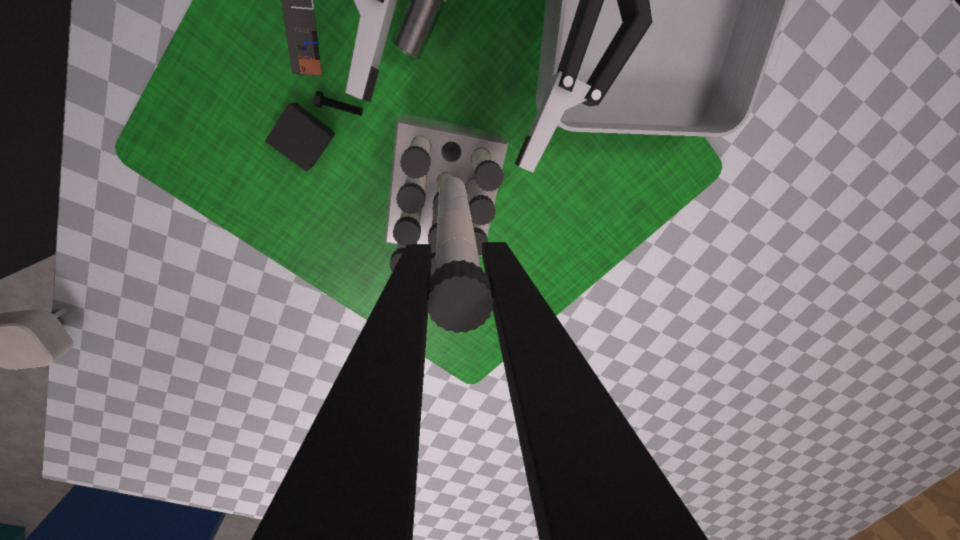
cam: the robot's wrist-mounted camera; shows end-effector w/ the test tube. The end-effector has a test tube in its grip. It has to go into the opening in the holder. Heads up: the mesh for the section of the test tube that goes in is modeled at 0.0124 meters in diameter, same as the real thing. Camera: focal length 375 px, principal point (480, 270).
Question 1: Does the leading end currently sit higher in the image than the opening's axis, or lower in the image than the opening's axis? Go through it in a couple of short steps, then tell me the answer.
Leading end at (452, 189), opening at (451, 151)
Gap along the axis ≈ 82.3 mm
Pushed straight in, it lands at (450, 156)
Its miss has a component of 4.3 px toward the bottom of the picture
Scale that way ≈ 1.57 px/mm
Offset = 4.3 / 1.57 = 2.7 mm
Answer: lower
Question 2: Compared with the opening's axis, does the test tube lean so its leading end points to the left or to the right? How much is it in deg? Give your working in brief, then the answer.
Leading end at (452, 189)
50 mm back along its center line: (455, 228)
If it were straight, that would be at (454, 228)
The difference has a component of 0.1 px to the right
At about 2.88 px/mm, that's 0.1 / 2.88 = 0.0 mm
Its back end leans asin(0.0 / 50) = 0° that way
Answer: 0°
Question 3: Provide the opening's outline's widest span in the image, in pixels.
21 px
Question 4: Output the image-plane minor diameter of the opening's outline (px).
20 px
